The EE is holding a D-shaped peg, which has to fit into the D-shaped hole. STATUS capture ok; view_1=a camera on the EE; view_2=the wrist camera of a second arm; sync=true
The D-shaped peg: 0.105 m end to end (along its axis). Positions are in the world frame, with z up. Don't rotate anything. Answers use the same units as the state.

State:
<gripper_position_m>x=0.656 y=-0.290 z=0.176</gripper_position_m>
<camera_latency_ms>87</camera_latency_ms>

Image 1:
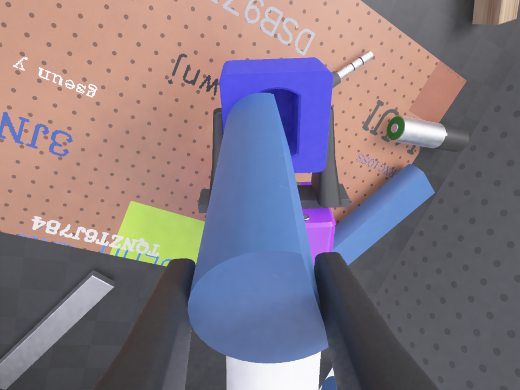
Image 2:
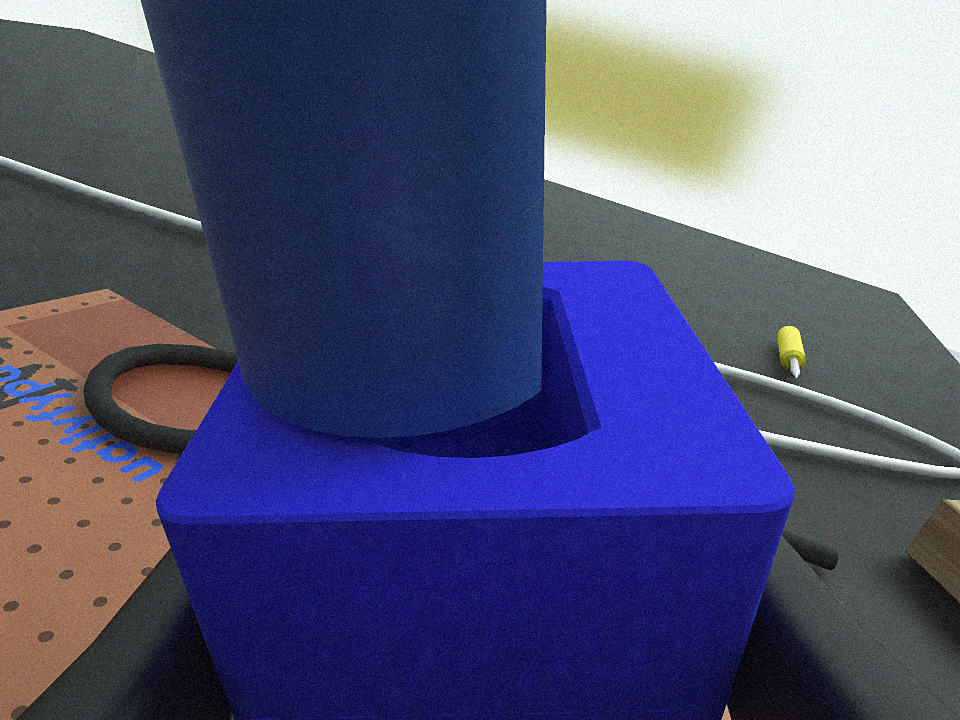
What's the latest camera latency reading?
87 ms
